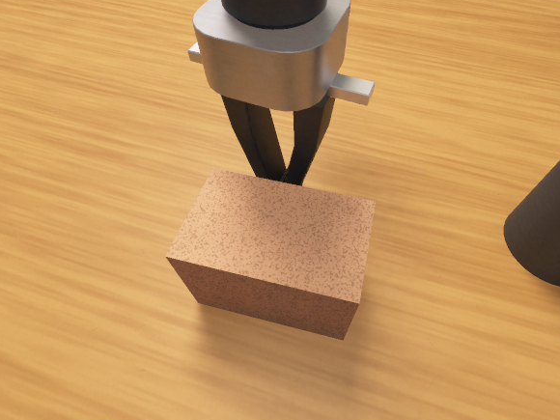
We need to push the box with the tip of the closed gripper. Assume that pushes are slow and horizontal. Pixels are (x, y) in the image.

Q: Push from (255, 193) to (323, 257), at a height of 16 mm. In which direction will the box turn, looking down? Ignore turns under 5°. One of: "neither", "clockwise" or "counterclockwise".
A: clockwise
